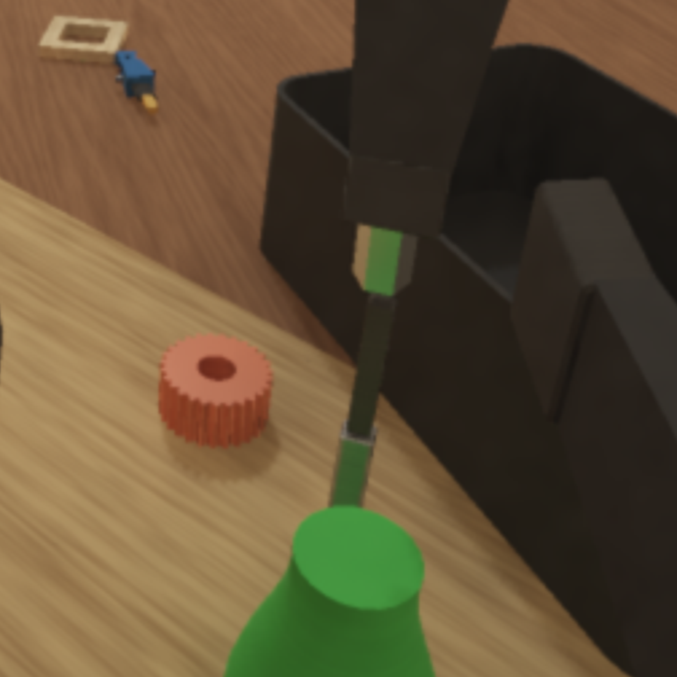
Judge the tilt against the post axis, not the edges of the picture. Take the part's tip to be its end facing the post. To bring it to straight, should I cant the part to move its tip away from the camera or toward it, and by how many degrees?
Tip toward the camera, 15.9°
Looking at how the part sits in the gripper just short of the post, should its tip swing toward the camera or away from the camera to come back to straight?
Its tip should swing 15.9° toward the camera.
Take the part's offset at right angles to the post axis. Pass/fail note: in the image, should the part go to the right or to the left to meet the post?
To the right
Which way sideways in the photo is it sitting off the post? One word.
left
